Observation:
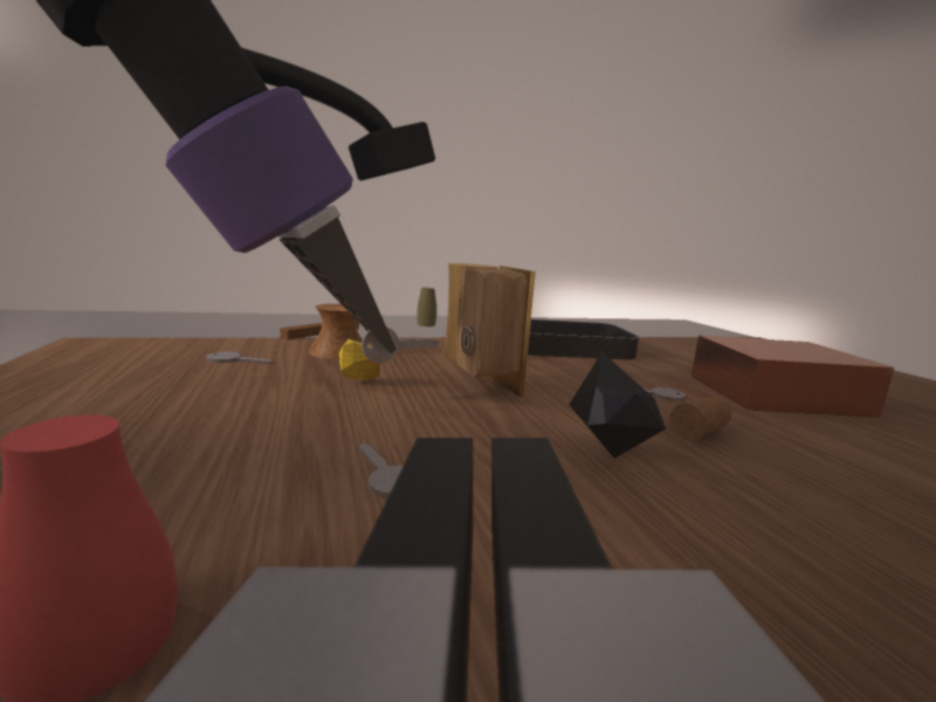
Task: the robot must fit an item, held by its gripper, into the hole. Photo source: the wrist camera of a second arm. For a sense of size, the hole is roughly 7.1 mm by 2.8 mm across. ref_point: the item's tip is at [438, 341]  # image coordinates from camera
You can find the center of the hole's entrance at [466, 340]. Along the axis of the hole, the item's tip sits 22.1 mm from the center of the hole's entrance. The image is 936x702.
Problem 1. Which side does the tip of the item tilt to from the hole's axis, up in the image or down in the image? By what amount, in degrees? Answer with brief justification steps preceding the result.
Tip at [438, 341]
50 mm back along its center line: [371, 344]
If it were straight, that would be at [370, 343]
The difference has a component of 1.2 px down in the image
At about 1.46 px/mm, that's 1.2 / 1.46 = 0.8 mm
Its tail end leans asin(0.8 / 50) = 1° that way, so its tip points up in the image
=> up, 1°
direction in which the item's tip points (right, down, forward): [0.89, -0.05, 0.45]
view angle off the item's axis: 67°
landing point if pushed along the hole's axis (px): [466, 341]
